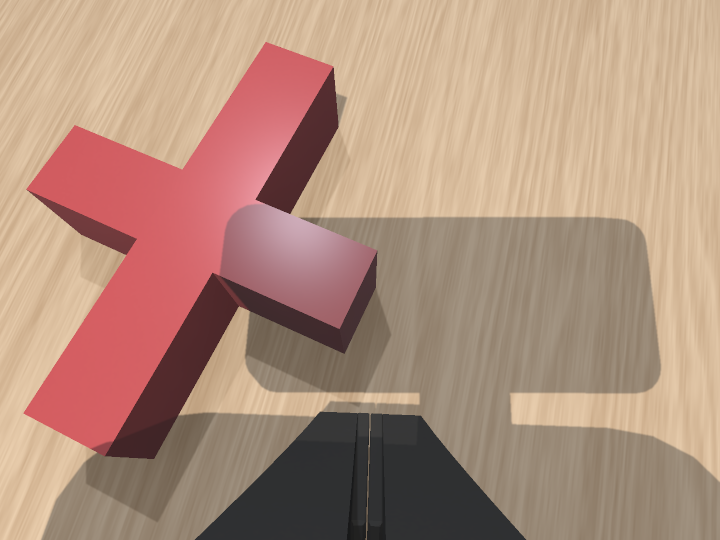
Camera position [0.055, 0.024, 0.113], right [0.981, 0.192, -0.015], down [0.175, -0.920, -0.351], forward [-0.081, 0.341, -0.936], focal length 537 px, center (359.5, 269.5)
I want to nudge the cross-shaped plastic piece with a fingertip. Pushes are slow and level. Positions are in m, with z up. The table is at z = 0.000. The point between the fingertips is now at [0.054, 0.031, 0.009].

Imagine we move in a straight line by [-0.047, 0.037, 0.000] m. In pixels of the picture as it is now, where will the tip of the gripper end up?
[188, 212]

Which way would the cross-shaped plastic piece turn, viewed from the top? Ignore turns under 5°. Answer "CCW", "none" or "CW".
none

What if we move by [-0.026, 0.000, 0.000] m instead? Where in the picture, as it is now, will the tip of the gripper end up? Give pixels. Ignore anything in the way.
[237, 400]
